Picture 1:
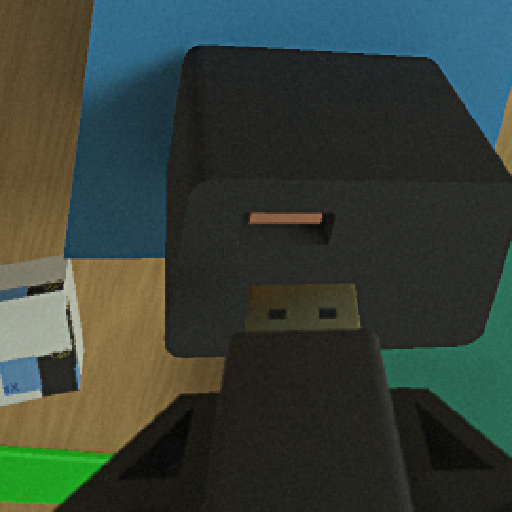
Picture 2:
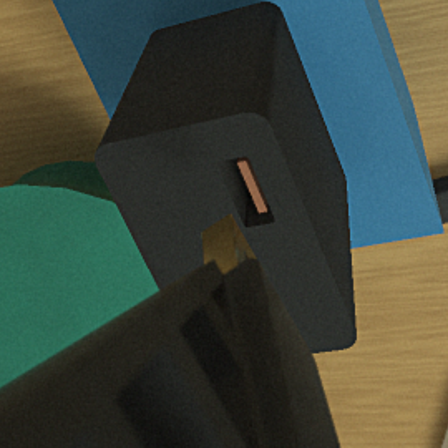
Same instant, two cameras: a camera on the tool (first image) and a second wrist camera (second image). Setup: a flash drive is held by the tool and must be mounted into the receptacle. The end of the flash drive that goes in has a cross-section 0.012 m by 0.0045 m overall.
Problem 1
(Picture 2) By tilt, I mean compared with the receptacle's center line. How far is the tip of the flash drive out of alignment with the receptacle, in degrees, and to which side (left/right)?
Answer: 11.0 degrees, left
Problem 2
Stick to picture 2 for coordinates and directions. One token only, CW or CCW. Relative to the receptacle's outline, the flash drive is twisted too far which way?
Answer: CCW
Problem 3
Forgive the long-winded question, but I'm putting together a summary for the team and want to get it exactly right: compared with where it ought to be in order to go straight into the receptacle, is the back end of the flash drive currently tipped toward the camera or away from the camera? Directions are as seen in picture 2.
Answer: Toward
